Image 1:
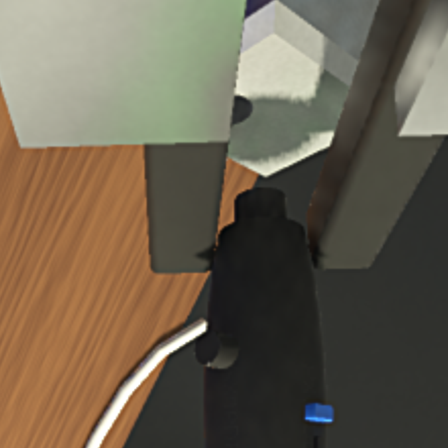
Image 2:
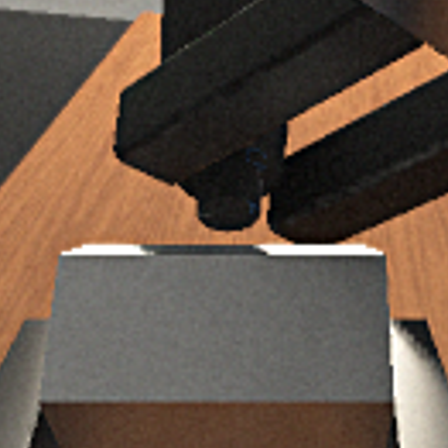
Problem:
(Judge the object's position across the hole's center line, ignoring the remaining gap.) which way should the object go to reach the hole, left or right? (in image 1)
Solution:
left

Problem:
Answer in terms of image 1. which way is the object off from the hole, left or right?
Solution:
right

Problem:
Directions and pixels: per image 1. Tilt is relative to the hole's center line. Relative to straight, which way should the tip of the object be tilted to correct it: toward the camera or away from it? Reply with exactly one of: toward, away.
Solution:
away

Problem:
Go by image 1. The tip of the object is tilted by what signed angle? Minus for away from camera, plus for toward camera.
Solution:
+4°

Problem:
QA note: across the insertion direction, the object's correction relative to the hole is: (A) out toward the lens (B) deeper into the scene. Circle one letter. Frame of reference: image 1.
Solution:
A

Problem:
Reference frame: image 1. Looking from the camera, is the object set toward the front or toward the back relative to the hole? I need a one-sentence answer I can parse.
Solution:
It is set toward the back.

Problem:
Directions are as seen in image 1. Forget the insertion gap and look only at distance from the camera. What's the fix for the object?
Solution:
Move it toward the camera.
